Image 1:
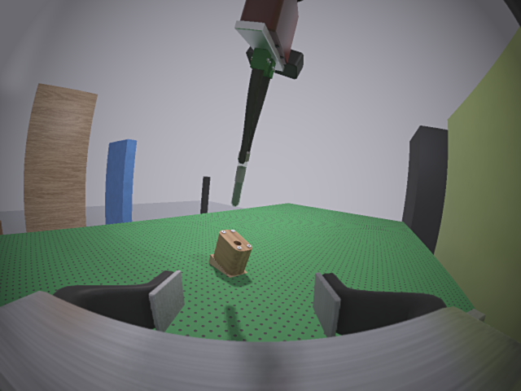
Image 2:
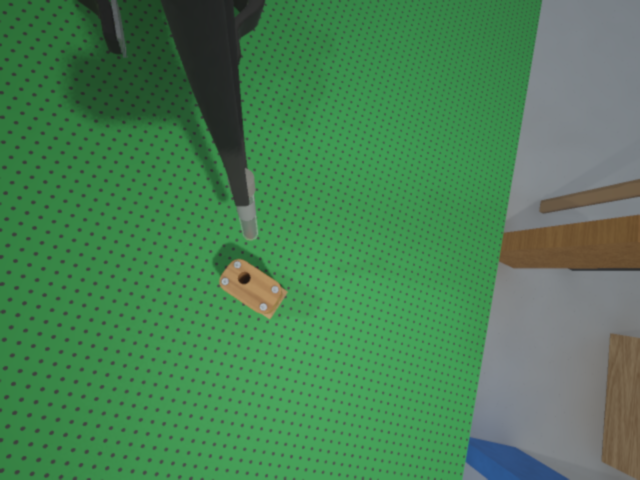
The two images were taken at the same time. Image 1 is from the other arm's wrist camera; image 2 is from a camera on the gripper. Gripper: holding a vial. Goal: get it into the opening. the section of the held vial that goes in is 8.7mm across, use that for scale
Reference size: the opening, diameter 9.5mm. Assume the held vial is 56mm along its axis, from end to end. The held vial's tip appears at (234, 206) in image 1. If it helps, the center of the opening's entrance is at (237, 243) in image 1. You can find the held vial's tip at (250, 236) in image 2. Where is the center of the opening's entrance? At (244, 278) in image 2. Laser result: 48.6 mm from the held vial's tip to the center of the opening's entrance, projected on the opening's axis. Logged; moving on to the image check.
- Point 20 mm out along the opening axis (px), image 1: (242, 228)
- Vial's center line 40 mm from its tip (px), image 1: (241, 168)
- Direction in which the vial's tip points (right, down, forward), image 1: [-0.21, 0.89, 0.41]
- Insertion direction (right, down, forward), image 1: [-0.31, 0.91, 0.29]
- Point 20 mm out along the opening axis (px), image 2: (239, 274)
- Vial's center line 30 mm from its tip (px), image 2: (246, 210)
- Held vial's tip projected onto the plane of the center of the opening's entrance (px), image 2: (259, 254)
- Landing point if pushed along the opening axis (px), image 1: (223, 245)

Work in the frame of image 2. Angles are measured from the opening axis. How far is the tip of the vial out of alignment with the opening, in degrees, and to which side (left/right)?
3 degrees, left

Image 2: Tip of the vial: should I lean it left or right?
Right.

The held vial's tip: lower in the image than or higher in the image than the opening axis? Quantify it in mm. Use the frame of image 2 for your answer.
Higher, 18 mm

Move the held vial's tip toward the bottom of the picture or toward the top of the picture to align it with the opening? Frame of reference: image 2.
Down

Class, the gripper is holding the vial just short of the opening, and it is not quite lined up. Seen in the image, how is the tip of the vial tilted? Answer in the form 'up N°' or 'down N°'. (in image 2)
down 8°

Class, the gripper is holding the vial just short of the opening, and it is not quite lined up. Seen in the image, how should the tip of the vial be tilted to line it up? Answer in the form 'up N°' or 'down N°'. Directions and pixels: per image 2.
up 8°

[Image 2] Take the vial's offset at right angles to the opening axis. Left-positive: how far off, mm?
-10 mm

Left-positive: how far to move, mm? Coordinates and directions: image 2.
10 mm

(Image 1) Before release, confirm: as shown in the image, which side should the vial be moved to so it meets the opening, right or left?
Right
